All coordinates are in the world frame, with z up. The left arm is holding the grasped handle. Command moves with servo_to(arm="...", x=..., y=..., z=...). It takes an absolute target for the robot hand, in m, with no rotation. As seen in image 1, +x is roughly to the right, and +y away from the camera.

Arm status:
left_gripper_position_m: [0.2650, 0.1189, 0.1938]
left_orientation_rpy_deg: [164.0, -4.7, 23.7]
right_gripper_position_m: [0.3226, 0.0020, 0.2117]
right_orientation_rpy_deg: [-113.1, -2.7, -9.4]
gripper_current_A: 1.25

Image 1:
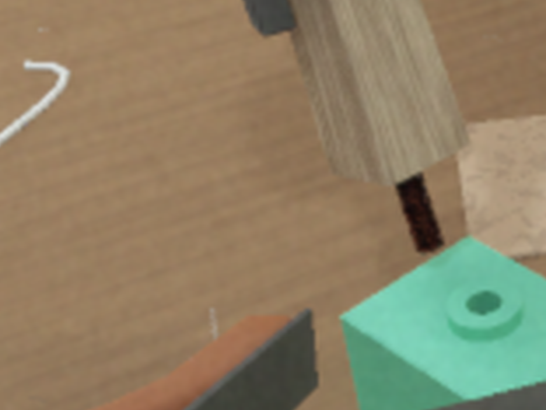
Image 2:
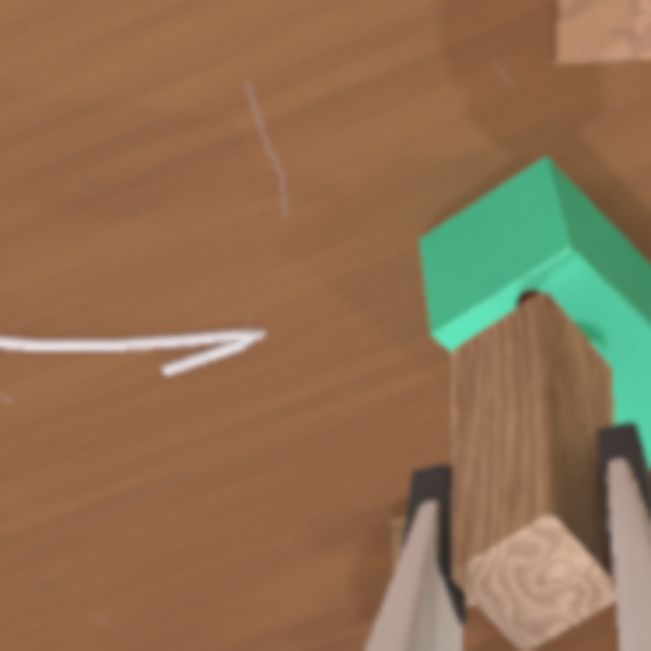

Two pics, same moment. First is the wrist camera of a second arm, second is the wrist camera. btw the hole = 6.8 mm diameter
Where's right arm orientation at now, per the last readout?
[-113.1, -2.7, -9.4]
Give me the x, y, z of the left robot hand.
[0.2650, 0.1189, 0.1938]
